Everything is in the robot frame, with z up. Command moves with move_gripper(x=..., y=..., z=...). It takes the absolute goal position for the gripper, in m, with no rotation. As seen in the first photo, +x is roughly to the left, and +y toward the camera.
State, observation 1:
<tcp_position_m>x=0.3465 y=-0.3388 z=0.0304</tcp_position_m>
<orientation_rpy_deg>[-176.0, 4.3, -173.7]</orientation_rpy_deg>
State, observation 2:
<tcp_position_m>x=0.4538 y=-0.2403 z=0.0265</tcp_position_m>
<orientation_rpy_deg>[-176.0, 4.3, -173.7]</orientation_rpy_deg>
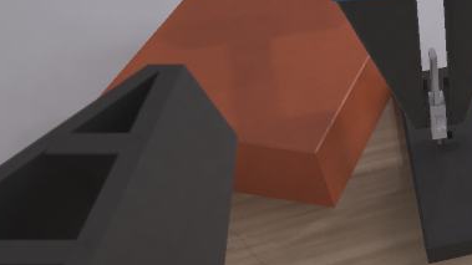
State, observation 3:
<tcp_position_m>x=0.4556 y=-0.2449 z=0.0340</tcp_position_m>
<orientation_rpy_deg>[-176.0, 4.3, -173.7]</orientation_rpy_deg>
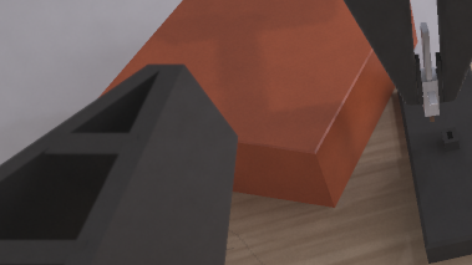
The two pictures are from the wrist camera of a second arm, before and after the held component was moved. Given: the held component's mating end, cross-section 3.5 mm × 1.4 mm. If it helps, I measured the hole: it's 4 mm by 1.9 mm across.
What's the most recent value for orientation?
[-176.0, 4.3, -173.7]
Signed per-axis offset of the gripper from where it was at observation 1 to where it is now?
x=0.1091 y=0.0939 z=0.0036
